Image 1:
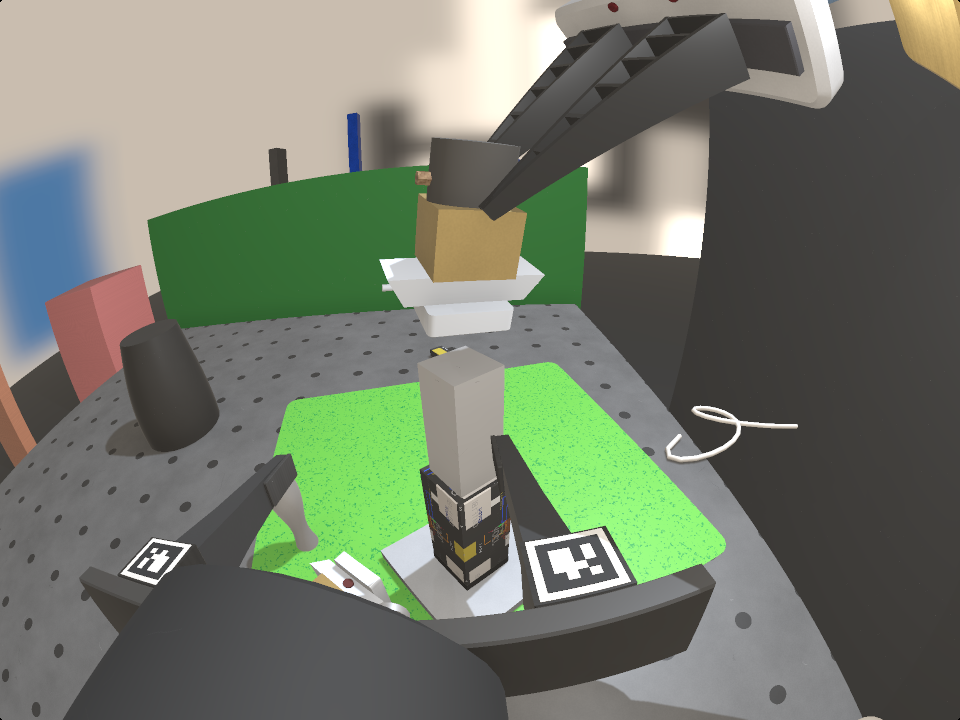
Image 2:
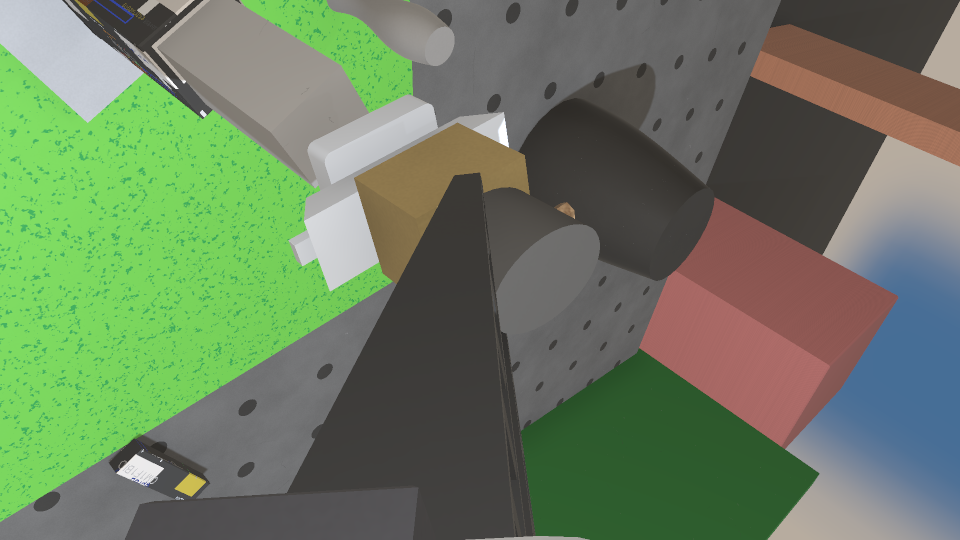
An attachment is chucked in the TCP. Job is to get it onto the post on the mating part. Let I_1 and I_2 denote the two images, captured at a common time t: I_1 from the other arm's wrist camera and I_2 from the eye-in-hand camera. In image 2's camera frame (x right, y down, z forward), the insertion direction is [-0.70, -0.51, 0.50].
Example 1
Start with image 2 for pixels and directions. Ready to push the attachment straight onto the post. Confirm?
No. Tilt the attachment's back end 2 degrees toward the bottom of the picture and 11 degrees further from the camera, pivoting on its leading end. Turn it 19 degrees anticlockwise, as seen from its back end. Move the attachment 1.9 mm toward the top of the picture and 1.6 mm nearer to the camera. Then push it straight on.

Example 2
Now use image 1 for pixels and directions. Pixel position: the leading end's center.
(457, 313)

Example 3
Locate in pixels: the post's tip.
(460, 364)

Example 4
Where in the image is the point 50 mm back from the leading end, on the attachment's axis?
(472, 182)

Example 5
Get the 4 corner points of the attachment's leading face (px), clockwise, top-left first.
(409, 298), (481, 293), (512, 330), (428, 338)

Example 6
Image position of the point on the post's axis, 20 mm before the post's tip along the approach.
(458, 317)

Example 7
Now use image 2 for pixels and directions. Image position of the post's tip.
(327, 129)

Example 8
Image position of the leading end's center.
(375, 171)

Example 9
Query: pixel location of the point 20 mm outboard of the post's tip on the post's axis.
(374, 162)

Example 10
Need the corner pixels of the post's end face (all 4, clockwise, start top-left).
(270, 132), (341, 65), (377, 126), (315, 188)

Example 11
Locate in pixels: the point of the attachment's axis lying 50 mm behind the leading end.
(501, 250)

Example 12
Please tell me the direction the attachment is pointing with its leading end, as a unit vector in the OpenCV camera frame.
[-0.63, -0.42, 0.65]

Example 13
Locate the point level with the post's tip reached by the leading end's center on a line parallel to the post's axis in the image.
(327, 137)

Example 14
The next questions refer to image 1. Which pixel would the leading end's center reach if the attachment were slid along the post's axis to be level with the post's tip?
(459, 361)

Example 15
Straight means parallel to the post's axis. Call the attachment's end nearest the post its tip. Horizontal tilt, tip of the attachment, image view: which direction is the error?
Left

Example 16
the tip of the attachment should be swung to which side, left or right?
right
